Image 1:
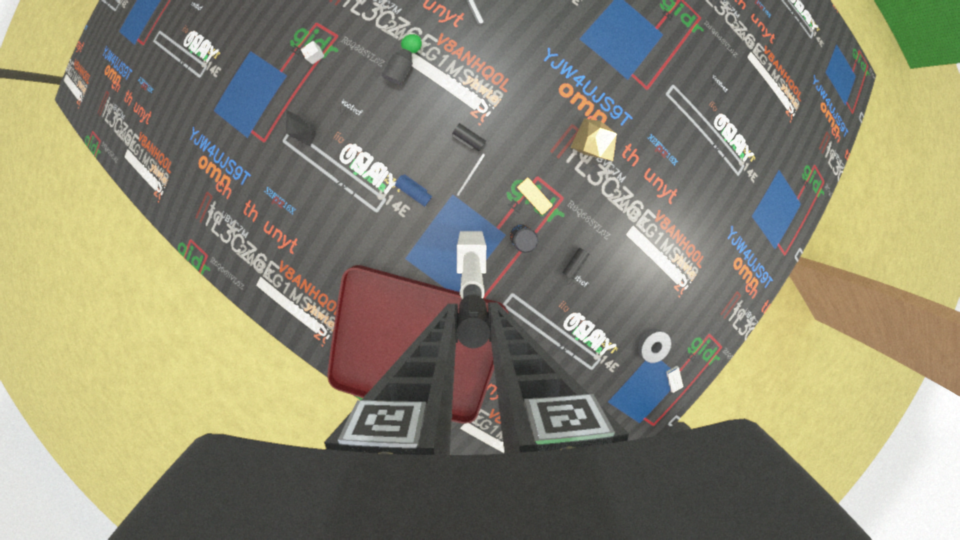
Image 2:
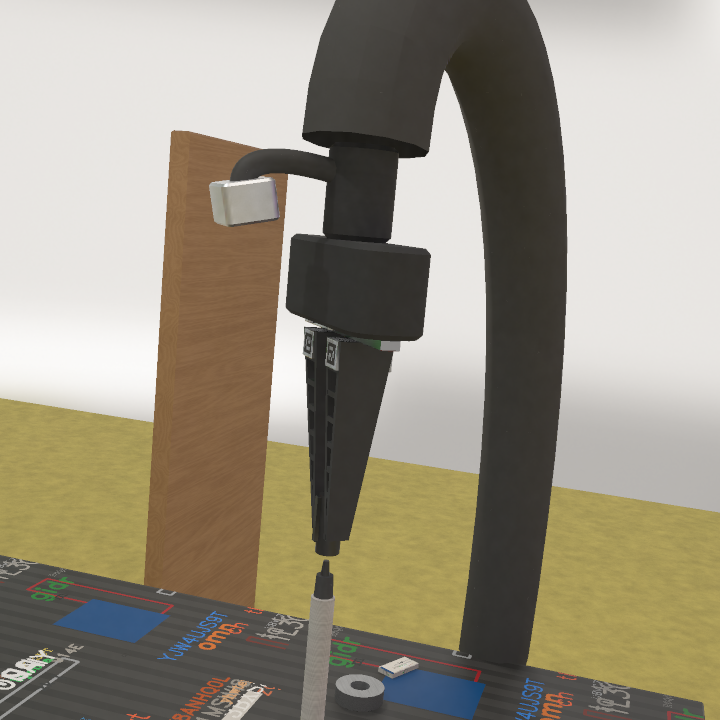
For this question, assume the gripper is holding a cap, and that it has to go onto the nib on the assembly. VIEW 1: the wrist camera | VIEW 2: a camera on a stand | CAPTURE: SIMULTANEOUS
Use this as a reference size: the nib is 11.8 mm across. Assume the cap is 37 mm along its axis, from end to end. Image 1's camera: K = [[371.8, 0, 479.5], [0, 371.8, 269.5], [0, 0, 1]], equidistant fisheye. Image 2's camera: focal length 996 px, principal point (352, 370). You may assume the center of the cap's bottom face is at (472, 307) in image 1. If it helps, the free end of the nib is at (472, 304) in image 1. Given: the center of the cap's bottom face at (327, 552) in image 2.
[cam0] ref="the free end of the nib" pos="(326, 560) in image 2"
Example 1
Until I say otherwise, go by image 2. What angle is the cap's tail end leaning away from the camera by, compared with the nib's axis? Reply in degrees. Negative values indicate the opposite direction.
0
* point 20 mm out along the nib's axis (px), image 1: (472, 316)
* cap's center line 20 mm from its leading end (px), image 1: (473, 320)
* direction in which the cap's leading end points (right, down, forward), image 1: [-0.03, -0.22, 0.97]
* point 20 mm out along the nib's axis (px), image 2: (329, 529)
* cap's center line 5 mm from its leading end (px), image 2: (327, 544)
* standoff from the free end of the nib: 0.0052 m
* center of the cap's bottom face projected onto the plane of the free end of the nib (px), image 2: (326, 560)
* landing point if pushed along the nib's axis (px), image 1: (472, 304)

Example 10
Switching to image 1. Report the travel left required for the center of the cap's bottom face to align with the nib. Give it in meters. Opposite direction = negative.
0.0000
